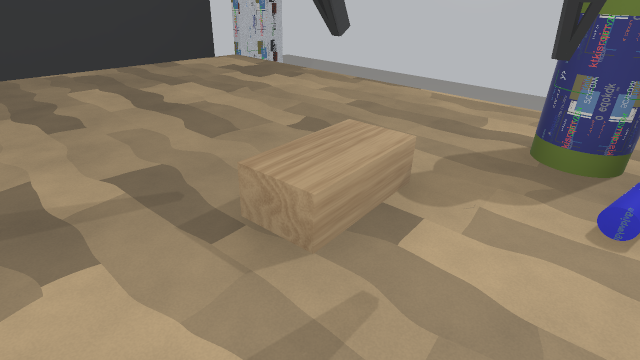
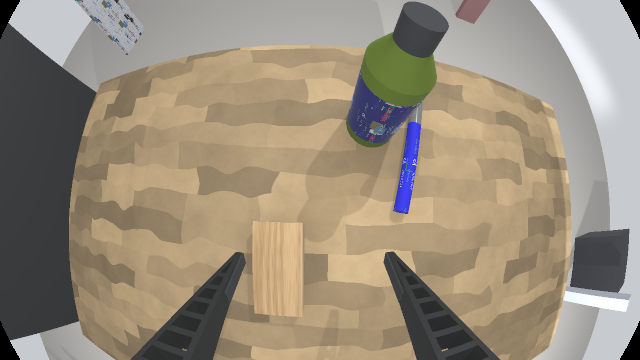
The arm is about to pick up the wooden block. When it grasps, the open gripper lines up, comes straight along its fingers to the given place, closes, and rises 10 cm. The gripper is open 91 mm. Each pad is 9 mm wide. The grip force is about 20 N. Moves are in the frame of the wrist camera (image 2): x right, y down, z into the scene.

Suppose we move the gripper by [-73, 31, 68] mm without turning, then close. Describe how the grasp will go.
A finger hits the wooden block on the way in.

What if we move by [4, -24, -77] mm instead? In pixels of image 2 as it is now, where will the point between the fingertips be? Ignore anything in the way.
[320, 279]

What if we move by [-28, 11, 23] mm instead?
[278, 261]

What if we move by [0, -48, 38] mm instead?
[315, 183]

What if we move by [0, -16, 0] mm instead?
[314, 236]

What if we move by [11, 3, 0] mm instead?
[331, 264]

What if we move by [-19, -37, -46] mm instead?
[262, 214]

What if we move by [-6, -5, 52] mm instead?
[309, 233]

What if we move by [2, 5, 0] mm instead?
[317, 266]
